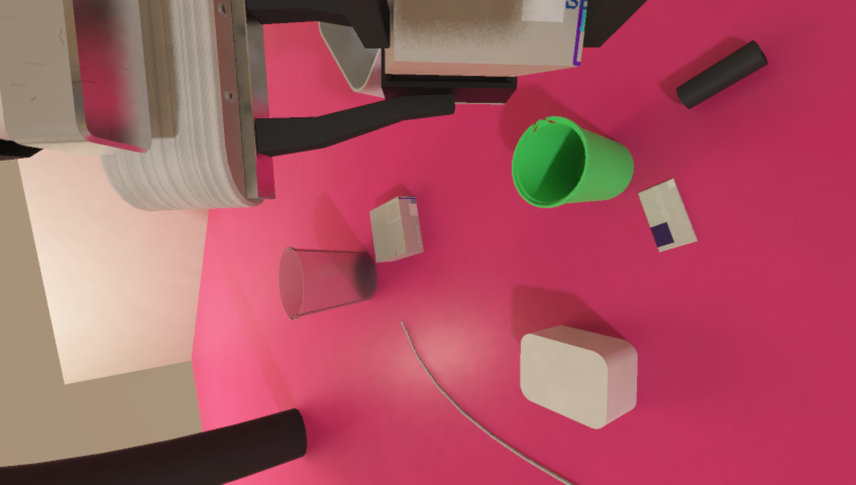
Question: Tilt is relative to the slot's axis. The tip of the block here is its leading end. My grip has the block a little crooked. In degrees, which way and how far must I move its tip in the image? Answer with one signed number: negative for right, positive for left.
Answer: -10°
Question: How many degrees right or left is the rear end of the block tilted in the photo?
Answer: 10° right.
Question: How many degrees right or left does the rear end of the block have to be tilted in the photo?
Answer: 10° left.
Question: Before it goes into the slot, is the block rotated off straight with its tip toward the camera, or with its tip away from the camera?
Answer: It's rotated with its tip away from the camera.
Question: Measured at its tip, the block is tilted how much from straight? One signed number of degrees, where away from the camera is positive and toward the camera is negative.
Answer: +14°
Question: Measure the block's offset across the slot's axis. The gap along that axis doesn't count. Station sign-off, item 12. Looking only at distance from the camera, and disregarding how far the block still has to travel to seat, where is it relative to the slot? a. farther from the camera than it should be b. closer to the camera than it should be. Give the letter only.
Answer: b
